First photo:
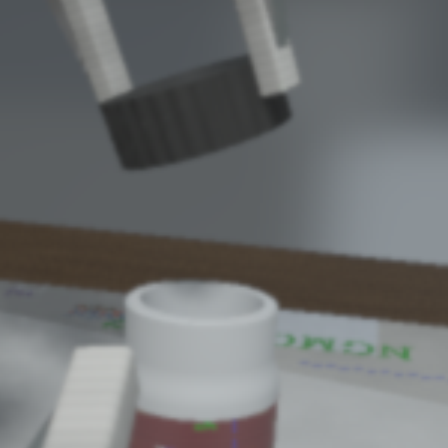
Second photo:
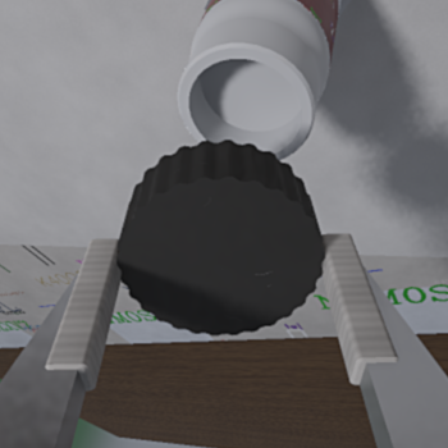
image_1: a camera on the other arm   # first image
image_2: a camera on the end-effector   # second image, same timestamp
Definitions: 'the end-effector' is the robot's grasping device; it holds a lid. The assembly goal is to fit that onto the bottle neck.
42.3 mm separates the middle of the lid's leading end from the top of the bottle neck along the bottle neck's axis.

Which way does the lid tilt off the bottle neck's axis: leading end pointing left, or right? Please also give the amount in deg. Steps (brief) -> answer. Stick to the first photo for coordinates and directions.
Leading end at (207, 140)
10 mm back along its center line: (194, 102)
If it were straight, that would be at (208, 100)
The difference has a component of 13.5 px left
At about 3.9 px/mm, that's 13.5 / 3.9 = 3.5 mm
Its tail end leans asin(3.5 / 10) = 20° that way, so its leading end points right
Final answer: Right, 20°
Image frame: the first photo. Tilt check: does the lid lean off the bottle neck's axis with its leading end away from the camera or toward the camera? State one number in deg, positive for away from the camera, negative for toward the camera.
3
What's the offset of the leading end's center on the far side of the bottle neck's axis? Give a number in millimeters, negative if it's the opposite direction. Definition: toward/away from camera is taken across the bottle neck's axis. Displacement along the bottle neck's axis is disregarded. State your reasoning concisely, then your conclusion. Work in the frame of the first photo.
The first photo: leading end at (207, 140), bottle neck at (202, 299)
The second photo: leading end at (220, 226), bottle neck at (244, 113)
Let g be the gap along the axis, d the offset away from the first photo's camera, and s the offset to the right in the first photo
s ≈ -0.2 mm
In the first photo it looks 41.7 mm out along the axis: 0.96 g + 0.27 d = 41.7
In the second photo it looks 3.1 mm across the axis (right is positive): 0.81 d - 0.58 s = 3.1
Solving: g = 42.4 mm, d = 3.7 mm
Final answer: 3.7
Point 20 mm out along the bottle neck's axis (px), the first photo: (205, 228)
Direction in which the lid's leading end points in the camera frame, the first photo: [0.26, 0.86, 0.45]
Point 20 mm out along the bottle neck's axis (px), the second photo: (229, 158)
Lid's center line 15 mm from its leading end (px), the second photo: (221, 264)
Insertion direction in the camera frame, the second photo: [0.22, -0.81, 0.54]
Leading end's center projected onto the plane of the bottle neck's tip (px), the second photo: (251, 121)
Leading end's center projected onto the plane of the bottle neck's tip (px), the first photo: (202, 296)
